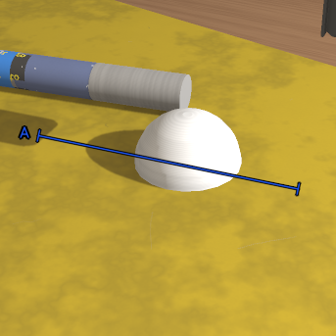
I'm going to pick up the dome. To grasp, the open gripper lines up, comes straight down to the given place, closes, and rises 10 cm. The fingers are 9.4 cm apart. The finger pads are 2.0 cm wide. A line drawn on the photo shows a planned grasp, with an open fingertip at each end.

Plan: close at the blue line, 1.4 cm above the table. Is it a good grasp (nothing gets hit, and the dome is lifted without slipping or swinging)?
No.
